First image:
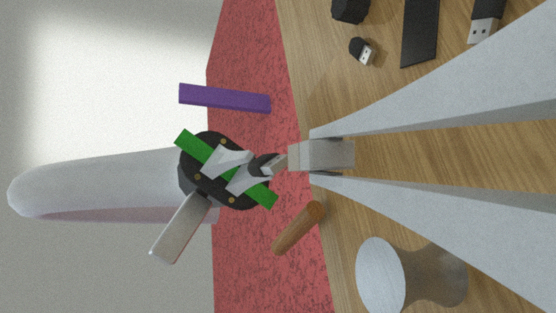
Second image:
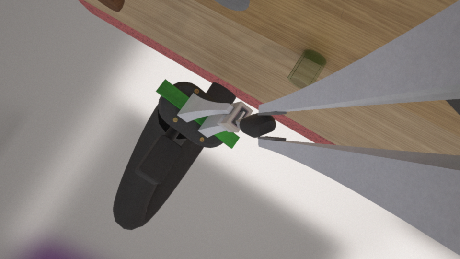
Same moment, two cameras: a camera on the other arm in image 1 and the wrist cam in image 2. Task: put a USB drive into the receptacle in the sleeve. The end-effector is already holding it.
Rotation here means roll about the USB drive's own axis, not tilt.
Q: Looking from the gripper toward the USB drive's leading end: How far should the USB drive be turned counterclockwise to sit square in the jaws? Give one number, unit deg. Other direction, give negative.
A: -21.3
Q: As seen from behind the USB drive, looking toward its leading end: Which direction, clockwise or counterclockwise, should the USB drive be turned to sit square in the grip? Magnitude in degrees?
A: 21.3 deg clockwise
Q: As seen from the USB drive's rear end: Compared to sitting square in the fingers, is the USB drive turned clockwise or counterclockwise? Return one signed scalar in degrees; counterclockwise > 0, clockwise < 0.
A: 21.3
